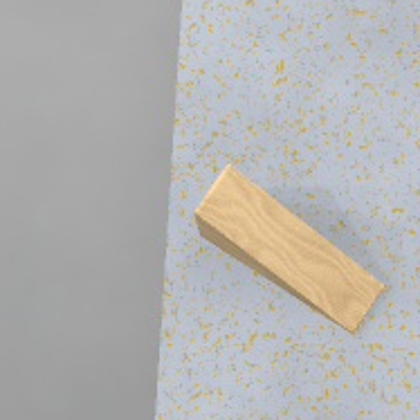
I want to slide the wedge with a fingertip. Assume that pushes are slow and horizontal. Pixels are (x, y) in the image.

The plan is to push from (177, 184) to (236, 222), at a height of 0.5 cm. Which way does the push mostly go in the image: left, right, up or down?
right

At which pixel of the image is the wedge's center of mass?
(269, 239)

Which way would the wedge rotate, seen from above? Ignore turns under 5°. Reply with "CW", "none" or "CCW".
none
